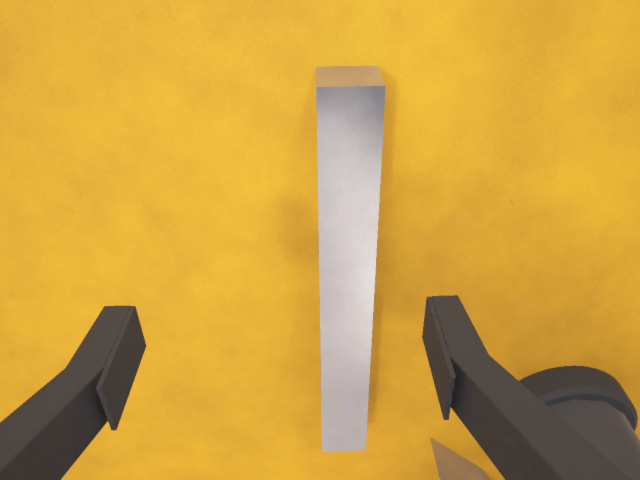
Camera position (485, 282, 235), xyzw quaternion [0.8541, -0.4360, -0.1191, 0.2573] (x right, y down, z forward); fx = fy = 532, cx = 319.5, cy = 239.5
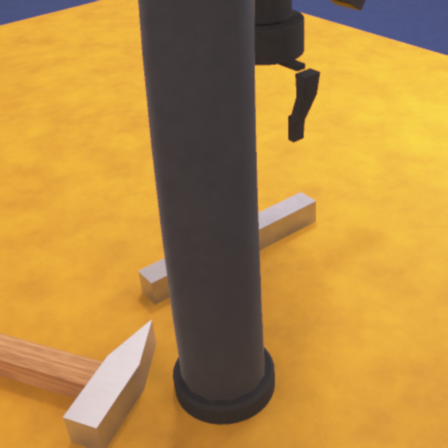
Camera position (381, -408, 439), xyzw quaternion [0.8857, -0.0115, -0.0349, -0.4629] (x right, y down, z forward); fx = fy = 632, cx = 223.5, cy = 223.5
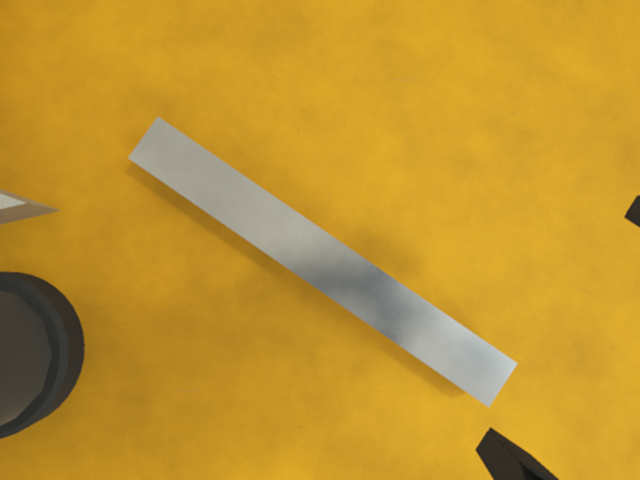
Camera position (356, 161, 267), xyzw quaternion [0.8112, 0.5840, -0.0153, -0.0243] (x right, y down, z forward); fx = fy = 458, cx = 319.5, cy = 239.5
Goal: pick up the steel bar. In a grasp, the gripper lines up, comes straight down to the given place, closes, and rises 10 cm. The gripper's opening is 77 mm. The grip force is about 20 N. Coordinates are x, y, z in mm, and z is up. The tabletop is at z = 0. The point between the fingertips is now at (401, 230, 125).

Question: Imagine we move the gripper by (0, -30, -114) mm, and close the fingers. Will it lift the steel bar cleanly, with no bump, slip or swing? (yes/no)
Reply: no

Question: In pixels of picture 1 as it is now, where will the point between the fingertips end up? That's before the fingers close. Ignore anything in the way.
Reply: (344, 185)

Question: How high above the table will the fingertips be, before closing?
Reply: 11 mm

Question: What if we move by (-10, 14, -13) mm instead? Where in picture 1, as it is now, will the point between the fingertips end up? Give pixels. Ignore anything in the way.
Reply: (225, 292)

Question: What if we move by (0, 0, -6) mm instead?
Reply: (283, 308)
